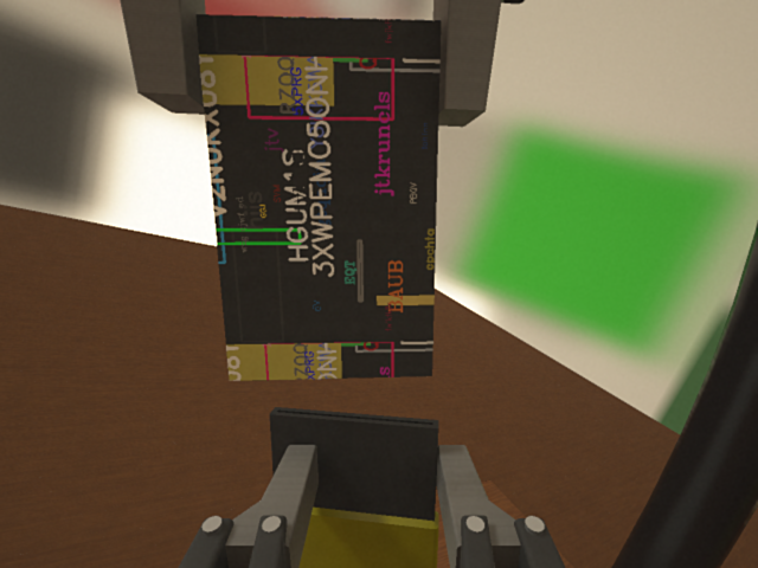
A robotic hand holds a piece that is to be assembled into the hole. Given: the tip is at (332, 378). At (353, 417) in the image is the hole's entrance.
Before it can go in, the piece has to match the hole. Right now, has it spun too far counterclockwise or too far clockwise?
counterclockwise
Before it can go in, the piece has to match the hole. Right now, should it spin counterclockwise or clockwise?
clockwise
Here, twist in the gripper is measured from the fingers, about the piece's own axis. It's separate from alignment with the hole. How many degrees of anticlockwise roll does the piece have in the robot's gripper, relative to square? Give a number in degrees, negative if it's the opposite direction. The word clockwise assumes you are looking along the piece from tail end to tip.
-4
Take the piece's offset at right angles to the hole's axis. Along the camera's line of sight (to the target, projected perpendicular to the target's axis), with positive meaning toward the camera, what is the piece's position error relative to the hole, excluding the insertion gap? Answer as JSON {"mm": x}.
{"mm": 22}
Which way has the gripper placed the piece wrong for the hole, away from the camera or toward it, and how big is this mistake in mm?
Toward the camera, 22 mm.
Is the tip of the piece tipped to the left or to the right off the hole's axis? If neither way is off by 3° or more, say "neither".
neither
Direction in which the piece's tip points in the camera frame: [0.00, 0.98, 0.20]
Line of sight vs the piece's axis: 65°
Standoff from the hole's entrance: 25 mm
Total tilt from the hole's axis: 1°
